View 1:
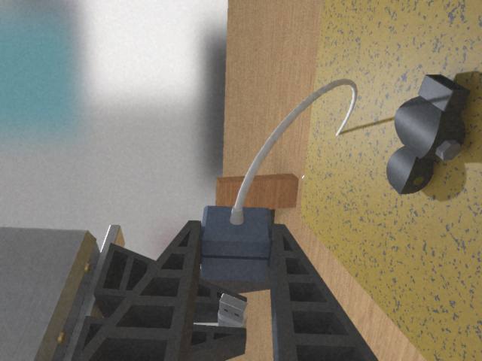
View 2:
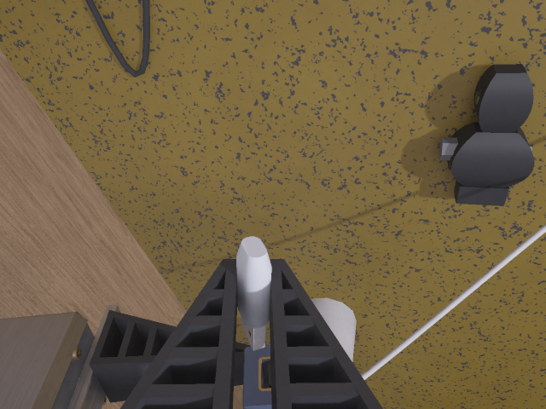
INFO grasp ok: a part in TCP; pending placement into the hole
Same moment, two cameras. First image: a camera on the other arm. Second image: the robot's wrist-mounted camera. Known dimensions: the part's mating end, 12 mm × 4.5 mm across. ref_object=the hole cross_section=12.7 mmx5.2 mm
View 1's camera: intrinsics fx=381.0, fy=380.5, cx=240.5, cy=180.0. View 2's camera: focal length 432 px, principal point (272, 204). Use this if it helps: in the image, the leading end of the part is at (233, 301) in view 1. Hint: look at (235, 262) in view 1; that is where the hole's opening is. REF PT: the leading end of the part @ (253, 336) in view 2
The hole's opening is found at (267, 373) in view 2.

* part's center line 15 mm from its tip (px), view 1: (232, 318)
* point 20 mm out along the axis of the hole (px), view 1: (233, 292)
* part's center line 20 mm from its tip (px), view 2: (253, 296)
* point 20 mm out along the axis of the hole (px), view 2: (263, 339)
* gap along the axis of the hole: 22.0 mm
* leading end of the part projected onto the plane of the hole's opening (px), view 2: (258, 373)
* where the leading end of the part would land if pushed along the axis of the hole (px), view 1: (234, 269)
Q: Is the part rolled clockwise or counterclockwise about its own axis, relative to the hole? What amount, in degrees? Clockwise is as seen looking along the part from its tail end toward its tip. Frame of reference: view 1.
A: 21° counterclockwise
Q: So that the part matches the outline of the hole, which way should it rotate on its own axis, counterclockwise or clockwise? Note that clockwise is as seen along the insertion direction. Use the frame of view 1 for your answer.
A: clockwise
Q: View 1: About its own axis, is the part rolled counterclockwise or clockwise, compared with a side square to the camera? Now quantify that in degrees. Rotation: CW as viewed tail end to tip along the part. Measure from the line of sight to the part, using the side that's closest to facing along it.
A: 21° counterclockwise
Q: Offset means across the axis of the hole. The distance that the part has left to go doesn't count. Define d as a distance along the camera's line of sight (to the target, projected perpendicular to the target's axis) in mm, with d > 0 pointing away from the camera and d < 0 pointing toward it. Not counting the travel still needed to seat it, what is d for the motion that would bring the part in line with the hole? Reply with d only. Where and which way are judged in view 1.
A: 3.4
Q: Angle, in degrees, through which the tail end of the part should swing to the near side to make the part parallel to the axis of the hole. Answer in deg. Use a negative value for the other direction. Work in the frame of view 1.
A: +6
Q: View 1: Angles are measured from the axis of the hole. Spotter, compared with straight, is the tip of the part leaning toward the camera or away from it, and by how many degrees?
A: Toward the camera, 6°
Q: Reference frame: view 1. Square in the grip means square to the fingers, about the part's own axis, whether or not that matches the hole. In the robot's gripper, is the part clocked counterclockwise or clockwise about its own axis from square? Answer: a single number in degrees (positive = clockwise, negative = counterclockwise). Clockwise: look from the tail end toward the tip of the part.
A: -21
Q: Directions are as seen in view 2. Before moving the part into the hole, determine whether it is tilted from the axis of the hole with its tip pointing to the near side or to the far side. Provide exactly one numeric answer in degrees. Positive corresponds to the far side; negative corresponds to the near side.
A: +1
